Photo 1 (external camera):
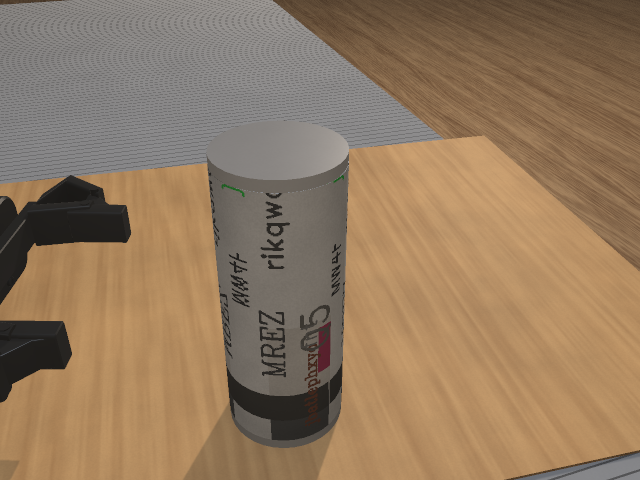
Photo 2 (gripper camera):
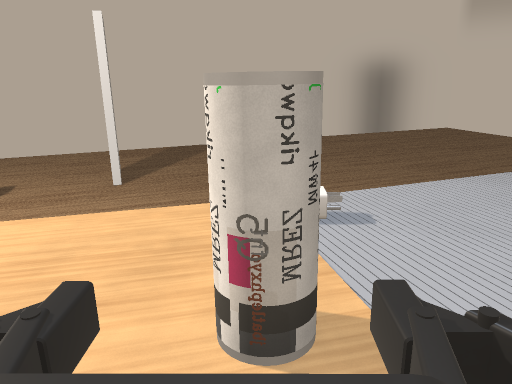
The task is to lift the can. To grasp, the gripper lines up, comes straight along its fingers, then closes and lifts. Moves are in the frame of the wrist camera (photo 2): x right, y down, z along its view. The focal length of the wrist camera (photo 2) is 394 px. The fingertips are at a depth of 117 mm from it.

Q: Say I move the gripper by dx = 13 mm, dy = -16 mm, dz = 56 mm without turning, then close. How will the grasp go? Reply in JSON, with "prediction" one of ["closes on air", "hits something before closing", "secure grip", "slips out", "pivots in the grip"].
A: {"prediction": "slips out"}
